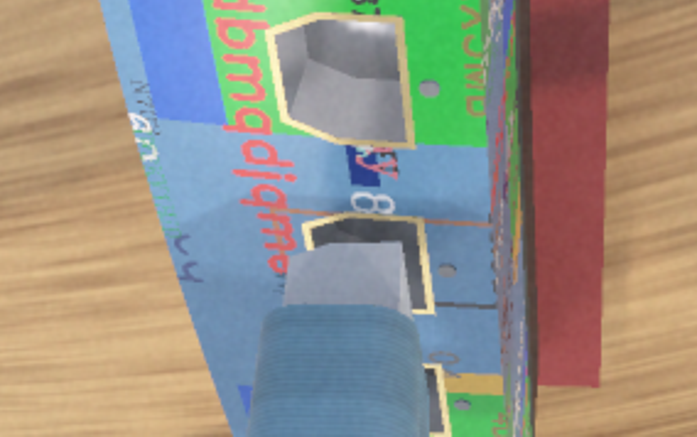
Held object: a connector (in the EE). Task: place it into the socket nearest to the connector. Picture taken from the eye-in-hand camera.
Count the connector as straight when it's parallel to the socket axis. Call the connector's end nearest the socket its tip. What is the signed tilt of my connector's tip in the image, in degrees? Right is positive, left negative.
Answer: -6.0°
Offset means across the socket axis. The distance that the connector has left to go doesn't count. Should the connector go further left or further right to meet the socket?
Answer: right
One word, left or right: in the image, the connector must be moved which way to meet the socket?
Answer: right
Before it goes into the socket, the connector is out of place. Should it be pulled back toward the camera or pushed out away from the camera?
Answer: Pushed out
